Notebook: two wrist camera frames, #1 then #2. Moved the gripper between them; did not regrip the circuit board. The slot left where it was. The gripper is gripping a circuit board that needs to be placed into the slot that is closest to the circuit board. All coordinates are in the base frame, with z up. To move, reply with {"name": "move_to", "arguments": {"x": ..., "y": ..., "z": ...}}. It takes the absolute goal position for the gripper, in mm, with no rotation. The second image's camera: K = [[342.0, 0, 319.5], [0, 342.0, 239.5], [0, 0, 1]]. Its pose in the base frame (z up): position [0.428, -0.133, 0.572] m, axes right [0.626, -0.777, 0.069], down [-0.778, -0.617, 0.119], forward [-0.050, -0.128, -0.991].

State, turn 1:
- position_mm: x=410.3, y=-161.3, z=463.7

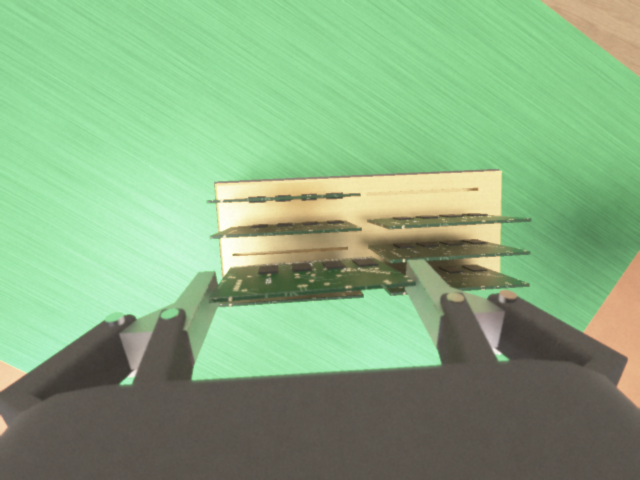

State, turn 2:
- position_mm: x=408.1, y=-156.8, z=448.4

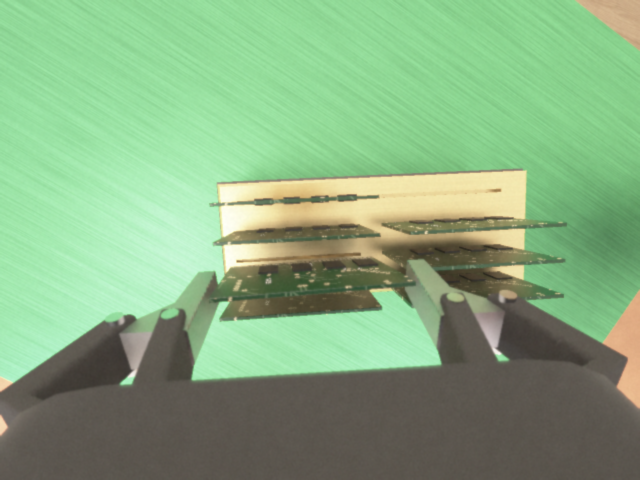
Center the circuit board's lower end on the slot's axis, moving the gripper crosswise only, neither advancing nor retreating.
{"name": "move_to", "arguments": {"x": 405.9, "y": -156.5, "z": 448.4}}

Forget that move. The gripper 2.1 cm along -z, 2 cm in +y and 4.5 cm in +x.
{"name": "move_to", "arguments": {"x": 453.1, "y": -136.8, "z": 427.4}}

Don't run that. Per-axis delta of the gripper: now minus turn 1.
x=-2.2, y=4.5, z=-15.3
